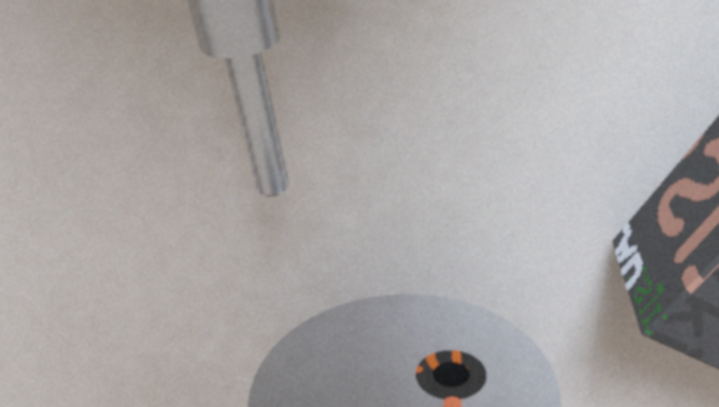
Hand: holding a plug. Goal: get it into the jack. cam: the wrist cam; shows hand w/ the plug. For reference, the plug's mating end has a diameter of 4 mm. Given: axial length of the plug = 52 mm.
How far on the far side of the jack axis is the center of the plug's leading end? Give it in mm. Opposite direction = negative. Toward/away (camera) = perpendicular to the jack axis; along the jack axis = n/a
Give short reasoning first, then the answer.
Tip at (273, 190), jack at (451, 374)
Gap along the axis ≈ 11.8 mm
Pushed straight in, it lands at (285, 269)
Its miss has a component of 114.8 px to the far side
Scale that way ≈ 5.29 px/mm
Offset = 114.8 / 5.29 = 21.7 mm
Answer: 21.7

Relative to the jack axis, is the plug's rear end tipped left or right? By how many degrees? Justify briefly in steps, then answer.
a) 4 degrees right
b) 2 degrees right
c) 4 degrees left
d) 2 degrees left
Tip at (273, 190)
20 mm back along its center line: (235, 22)
If it were straight, that would be at (249, 22)
The difference has a component of 13.6 px left
At about 9.77 px/mm, that's 13.6 / 9.77 = 1.4 mm
Its rear end leans asin(1.4 / 20) = 4° that way, so its tip points right
Answer: c

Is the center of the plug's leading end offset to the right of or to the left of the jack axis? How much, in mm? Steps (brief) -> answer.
Tip at (273, 190), jack at (451, 374)
Gap along the axis ≈ 11.8 mm
Pushed straight in, it lands at (285, 269)
Its miss has a component of 157.3 px left
Scale that way ≈ 8.24 px/mm
Offset = 157.3 / 8.24 = 19.1 mm
Answer: 19.1 mm left
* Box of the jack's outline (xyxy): [432, 361, 469, 387]
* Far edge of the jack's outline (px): (448, 361)
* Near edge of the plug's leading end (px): (273, 196)
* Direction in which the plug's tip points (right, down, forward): [0.07, 0.74, 0.67]
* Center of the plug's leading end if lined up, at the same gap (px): (454, 291)
